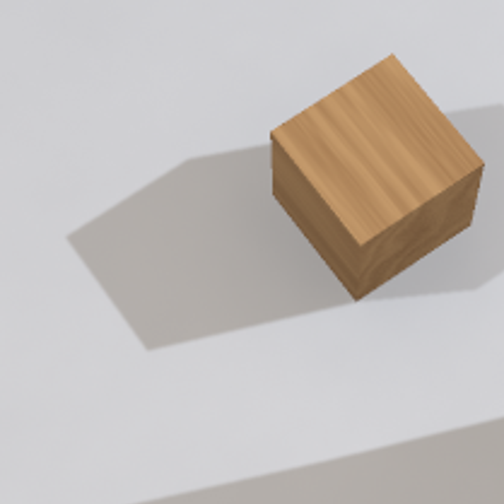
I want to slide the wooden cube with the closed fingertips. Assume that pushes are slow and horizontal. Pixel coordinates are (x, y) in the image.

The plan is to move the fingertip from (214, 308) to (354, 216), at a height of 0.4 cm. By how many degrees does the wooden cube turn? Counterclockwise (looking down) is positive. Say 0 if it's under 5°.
0
